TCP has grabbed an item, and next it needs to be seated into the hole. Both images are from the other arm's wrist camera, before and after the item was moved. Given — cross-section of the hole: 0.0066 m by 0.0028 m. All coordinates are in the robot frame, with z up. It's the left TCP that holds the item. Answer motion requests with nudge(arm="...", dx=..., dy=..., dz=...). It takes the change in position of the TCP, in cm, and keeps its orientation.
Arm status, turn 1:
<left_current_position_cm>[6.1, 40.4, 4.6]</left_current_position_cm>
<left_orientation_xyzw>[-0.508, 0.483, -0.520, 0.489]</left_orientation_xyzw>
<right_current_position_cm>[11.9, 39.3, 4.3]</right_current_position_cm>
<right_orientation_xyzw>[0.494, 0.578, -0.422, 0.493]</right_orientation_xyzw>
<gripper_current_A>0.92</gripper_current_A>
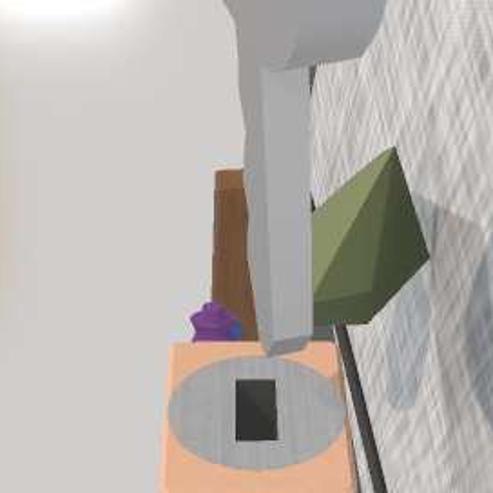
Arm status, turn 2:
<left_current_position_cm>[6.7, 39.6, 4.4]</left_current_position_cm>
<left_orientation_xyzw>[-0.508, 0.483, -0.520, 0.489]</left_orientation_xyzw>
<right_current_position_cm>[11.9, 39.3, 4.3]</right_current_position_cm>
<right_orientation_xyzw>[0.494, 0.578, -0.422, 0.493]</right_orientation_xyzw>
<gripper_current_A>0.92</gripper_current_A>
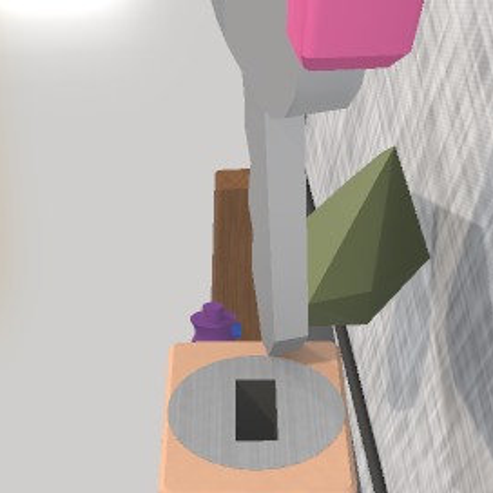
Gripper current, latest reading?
0.92 A
